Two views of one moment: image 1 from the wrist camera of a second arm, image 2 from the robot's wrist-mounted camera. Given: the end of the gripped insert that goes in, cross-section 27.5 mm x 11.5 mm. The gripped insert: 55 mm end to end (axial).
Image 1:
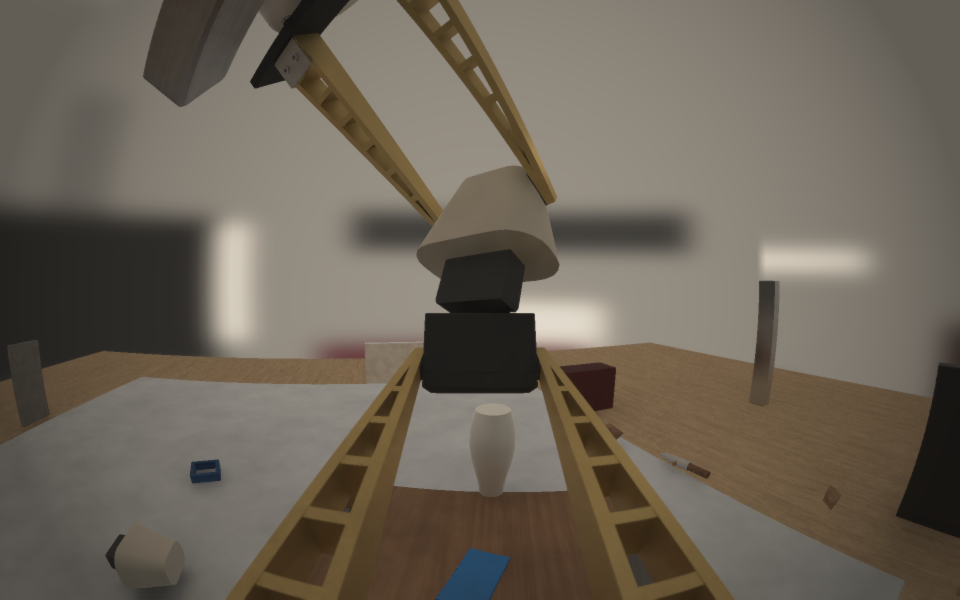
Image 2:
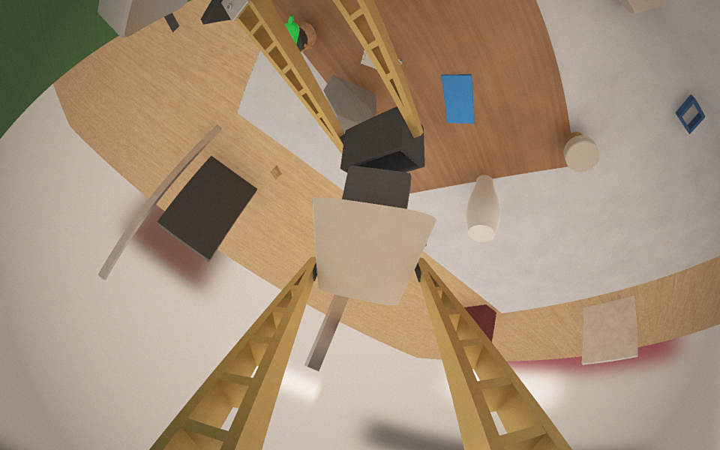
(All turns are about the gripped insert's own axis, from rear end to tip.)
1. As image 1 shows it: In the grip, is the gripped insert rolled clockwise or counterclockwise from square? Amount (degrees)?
clockwise, 9°

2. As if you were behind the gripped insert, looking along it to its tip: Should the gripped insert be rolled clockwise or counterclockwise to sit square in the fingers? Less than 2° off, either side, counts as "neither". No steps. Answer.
clockwise
